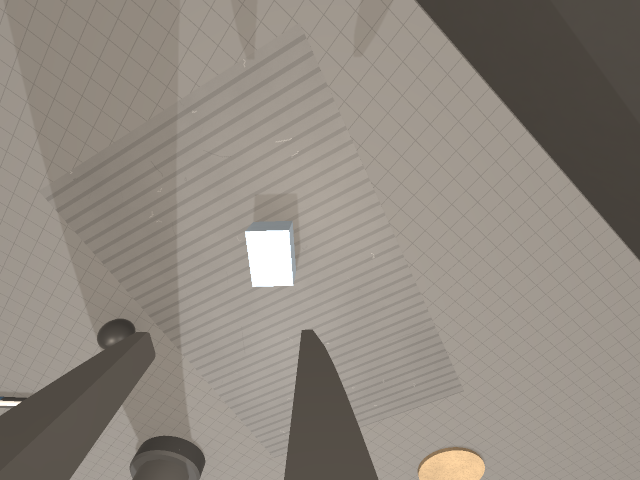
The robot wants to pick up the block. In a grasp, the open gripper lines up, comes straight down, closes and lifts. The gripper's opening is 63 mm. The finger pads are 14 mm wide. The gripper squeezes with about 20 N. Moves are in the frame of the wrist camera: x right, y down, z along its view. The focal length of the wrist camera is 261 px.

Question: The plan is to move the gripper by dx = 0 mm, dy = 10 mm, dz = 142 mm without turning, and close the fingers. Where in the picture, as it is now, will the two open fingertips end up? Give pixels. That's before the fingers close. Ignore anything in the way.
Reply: (246, 295) and (312, 293)

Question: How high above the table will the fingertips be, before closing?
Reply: 14 mm

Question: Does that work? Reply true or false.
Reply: false
